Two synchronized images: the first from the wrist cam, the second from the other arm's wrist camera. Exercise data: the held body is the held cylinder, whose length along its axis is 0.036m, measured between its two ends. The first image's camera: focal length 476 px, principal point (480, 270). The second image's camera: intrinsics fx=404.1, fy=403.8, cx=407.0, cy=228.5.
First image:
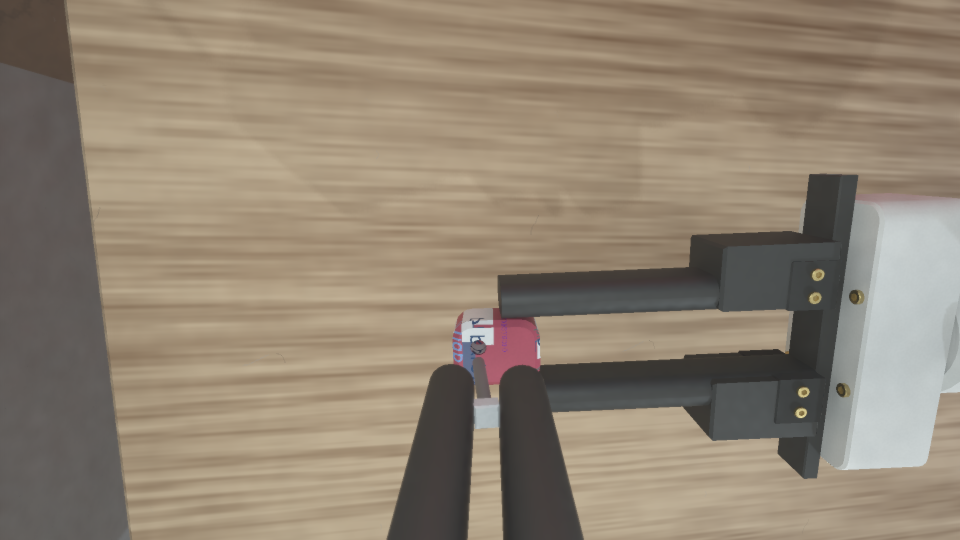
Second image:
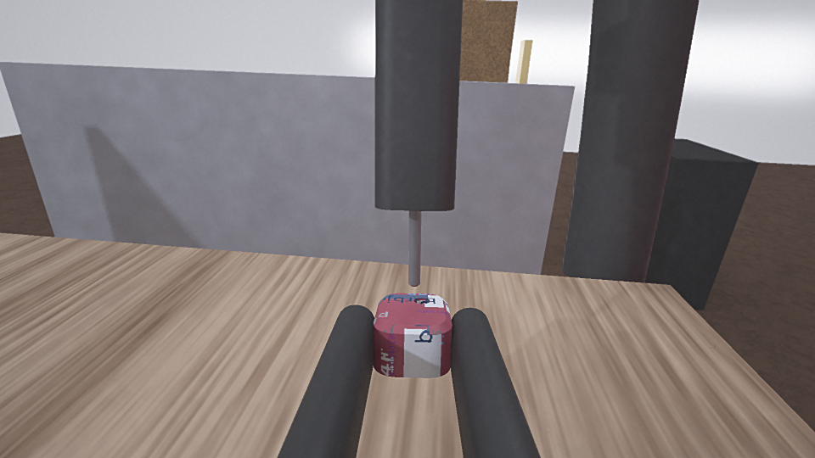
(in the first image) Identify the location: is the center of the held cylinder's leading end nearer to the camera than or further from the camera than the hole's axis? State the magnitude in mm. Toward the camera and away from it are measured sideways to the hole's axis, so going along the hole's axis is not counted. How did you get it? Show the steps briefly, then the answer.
The first image: tip at (478, 361), hole at (478, 347)
The second image: tip at (414, 285), hole at (422, 300)
Let g be the gap along the axis, d the offset away from the first image's camera, and s the offset to the right in the first image
s ≈ 0.2 mm
In the first image it looks 4.7 mm out along the axis: 0.38 g + 0.93 d = 4.7
In the second image it looks 5.2 mm out along the axis: 0.93 g + 0.02 d - 0.36 s = 5.2
Solving: g = 5.6 mm, d = 2.8 mm
=> further, 2.8 mm

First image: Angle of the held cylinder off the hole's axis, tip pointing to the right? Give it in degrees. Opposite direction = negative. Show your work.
Tip at (478, 361)
30 mm back along its center line: (485, 406)
If it were straight, that would be at (476, 406)
The difference has a component of 9.3 px to the right
At about 3.62 px/mm, that's 9.3 / 3.62 = 2.6 mm
Its back end leans asin(2.6 / 30) = 5° that way, so its tip points to the left
=> -5

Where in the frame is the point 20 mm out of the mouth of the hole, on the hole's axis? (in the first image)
(477, 372)

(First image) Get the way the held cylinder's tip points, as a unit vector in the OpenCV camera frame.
[-0.07, -0.23, 0.97]

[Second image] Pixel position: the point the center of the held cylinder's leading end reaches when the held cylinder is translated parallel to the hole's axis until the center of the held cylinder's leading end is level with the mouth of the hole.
(413, 300)

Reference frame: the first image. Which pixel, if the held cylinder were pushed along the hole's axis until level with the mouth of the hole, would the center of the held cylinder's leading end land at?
(478, 355)

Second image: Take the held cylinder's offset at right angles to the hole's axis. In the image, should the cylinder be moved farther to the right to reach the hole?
Yes

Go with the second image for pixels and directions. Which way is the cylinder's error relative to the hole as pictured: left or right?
Left
